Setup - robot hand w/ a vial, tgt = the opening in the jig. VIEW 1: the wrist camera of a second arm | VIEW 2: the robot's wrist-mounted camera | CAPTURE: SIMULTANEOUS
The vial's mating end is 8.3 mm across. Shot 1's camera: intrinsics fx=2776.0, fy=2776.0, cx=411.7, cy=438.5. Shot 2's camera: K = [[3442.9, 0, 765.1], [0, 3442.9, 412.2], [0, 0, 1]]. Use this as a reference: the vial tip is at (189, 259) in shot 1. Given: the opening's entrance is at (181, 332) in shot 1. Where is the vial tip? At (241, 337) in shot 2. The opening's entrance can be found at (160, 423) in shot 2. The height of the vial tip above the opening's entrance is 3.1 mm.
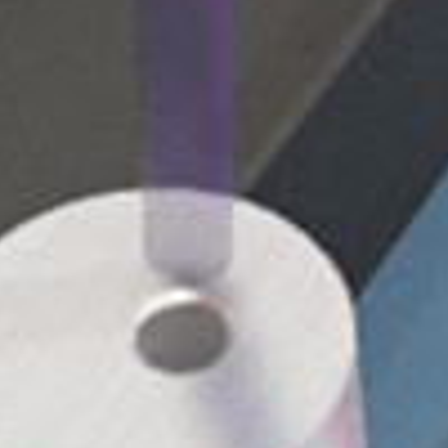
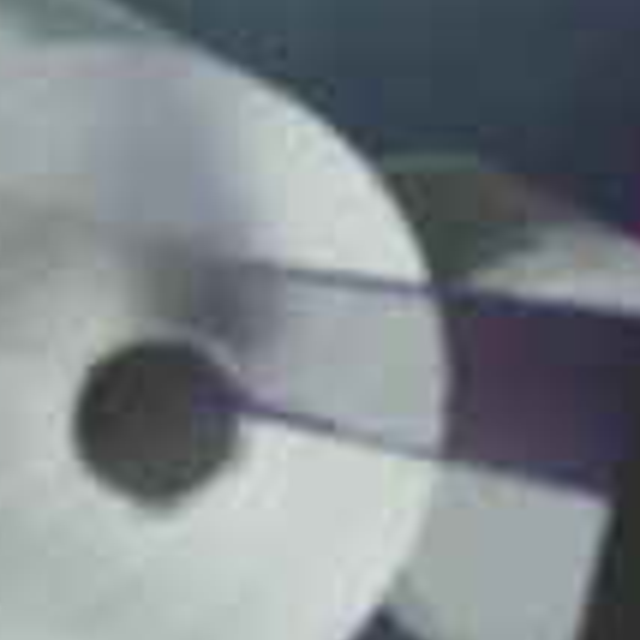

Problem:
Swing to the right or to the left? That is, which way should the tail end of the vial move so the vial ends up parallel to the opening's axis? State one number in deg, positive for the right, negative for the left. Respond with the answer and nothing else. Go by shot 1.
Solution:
-6

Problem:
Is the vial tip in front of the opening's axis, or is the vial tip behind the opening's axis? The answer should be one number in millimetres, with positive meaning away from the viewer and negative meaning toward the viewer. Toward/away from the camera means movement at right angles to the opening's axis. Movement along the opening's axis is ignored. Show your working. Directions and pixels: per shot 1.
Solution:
Shot 1: tip at (189, 259), opening at (181, 332)
Shot 2: tip at (241, 337), opening at (160, 423)
Let g be the gap along the axis, d the offset away from shot 1's camera, and s the offset to the right in shot 1
s ≈ 1.8 mm
In shot 1 it looks 6.6 mm out along the axis: 0.67 g + 0.74 d = 6.6
In shot 2 it looks -6.2 mm across the axis (down is positive): -0.88 d - 0.48 s = -6.2
Solving: g = 3.2 mm, d = 6.1 mm
Final answer: 6.1

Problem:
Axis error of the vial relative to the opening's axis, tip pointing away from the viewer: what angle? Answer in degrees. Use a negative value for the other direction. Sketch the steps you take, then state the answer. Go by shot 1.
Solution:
If it were straight, the vial would be seen about 43° from end-on
It's seen about 53° from end-on
Its tail end leans 53 - 43 = 10° away from the viewer, so its tip points toward the viewer
Final answer: -10
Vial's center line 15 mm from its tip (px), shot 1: (186, 124)
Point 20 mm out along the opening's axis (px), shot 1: (155, 180)
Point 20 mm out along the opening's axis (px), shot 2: (259, 520)
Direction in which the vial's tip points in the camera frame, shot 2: [-0.53, -0.09, 0.84]
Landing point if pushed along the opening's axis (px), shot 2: (226, 324)
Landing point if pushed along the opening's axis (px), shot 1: (193, 281)

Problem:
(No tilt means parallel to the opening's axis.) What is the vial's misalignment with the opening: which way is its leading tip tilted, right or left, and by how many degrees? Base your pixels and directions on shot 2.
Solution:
Left, 9 degrees

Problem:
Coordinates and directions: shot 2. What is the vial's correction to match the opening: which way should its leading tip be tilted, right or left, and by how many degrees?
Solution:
Right, 9 degrees
